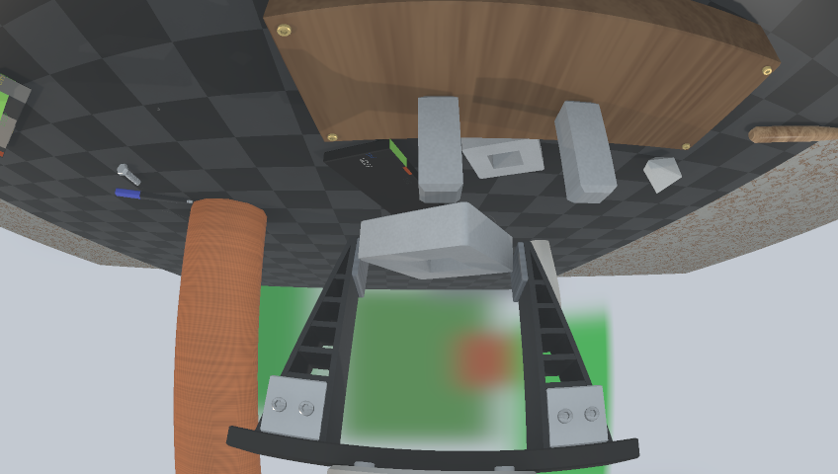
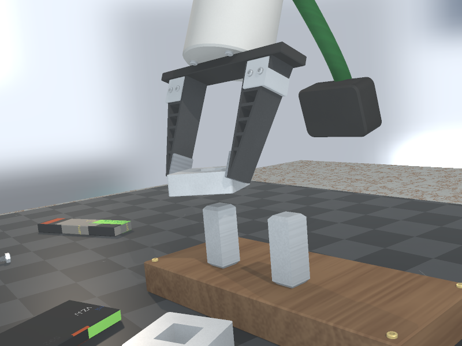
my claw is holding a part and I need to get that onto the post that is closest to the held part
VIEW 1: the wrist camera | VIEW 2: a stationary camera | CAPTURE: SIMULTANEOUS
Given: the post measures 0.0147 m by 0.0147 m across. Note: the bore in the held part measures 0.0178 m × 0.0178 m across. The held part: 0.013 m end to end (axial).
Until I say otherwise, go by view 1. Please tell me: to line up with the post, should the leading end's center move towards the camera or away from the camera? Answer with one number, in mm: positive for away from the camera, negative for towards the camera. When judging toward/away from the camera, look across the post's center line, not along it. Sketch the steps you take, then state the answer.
View 1: leading end at (440, 229), post at (440, 197)
View 2: leading end at (211, 190), post at (218, 204)
Let g be the gap along the axis, d the offset away from view 1's camera, and s the offset to the right in view 1
s ≈ -0.3 mm
In view 1 it looks 11.2 mm out along the axis: 0.93 g + 0.36 d = 11.2
In view 2 it looks -3.9 mm across the axis (right is positive): -0.75 d + 0.67 s = -3.9
Solving: g = 10.1 mm, d = 4.9 mm
Final answer: -4.9
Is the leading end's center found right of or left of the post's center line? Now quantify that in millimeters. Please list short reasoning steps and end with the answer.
Leading end at (440, 229), post at (440, 197)
Gap along the axis ≈ 10.1 mm
Pushed straight on, it lands at (439, 202)
Its miss has a component of 1.0 px left
Scale that way ≈ 2.85 px/mm
Offset = 1.0 / 2.85 = 0.4 mm
Final answer: left, 0.4 mm
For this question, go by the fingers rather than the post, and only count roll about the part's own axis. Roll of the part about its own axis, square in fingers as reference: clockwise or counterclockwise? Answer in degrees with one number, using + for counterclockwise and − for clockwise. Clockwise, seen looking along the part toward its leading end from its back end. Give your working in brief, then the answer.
Across its leading end, its midline runs from (393, 236) to (493, 221)
Square in the fingers, that would run from (382, 228) to (497, 231)
So it's rolled about 31° counterclockwise
Final answer: 31
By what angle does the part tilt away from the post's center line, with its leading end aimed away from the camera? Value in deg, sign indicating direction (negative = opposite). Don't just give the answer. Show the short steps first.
Leading end at (440, 229)
10 mm back along its center line: (439, 257)
If it were straight, that would be at (440, 257)
The difference has a component of 0.1 px towards the camera
At about 0.63 px/mm, that's 0.1 / 0.63 = 0.2 mm
Its back end leans asin(0.2 / 10) = 1° that way, so its leading end points away from the camera
Final answer: 1
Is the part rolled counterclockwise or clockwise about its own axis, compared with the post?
counterclockwise
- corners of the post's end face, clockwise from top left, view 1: (424, 191), (457, 191), (455, 202), (425, 203)
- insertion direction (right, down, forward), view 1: [0.00, -0.96, 0.26]
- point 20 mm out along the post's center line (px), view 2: (216, 173)
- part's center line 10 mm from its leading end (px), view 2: (209, 174)
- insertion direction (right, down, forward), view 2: [0.08, 0.99, 0.13]
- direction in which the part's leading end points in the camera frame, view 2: [0.09, 0.99, 0.09]
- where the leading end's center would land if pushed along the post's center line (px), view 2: (212, 206)
